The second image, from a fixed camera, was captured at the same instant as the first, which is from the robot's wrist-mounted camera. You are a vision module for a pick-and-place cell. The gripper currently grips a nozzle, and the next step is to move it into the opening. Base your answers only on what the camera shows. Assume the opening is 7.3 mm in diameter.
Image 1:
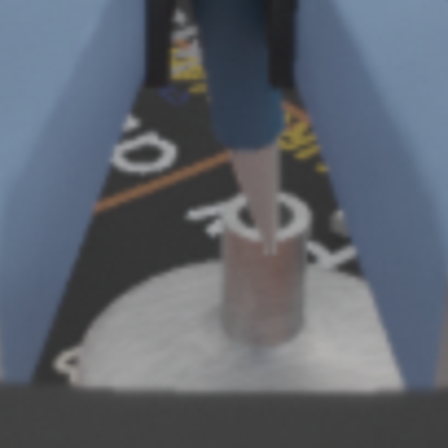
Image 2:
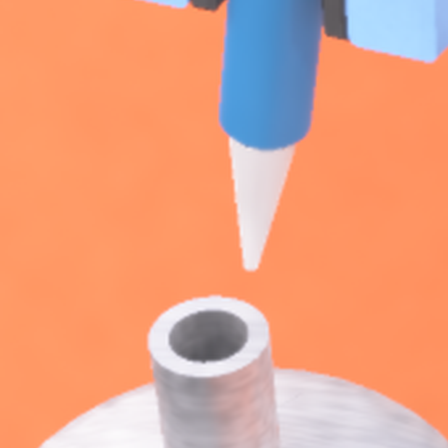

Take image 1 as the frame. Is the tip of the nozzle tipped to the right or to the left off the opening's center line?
right
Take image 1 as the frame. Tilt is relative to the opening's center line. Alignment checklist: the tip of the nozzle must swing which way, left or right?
left
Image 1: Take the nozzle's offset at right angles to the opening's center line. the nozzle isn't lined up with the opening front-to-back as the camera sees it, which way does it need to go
back, away from the camera
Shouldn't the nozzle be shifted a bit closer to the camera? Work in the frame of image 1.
No
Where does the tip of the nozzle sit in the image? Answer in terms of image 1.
(272, 252)
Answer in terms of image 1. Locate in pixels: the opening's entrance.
(266, 215)
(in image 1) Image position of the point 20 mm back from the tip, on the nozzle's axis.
(247, 113)
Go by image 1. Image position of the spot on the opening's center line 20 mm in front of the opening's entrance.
(271, 79)
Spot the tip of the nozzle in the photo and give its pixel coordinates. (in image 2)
(250, 265)
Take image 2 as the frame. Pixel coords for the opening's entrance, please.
(208, 335)
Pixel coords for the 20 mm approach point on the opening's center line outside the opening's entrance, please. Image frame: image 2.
(187, 157)
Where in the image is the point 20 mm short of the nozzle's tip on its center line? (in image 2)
(266, 99)
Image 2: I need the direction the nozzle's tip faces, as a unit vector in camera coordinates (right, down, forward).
[-0.08, 0.74, 0.67]
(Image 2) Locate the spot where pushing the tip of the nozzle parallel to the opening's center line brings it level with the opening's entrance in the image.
(251, 273)
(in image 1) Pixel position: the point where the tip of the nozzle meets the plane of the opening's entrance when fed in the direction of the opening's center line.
(271, 258)
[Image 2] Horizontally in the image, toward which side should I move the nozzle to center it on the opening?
The left.
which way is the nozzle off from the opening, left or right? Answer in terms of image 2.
right
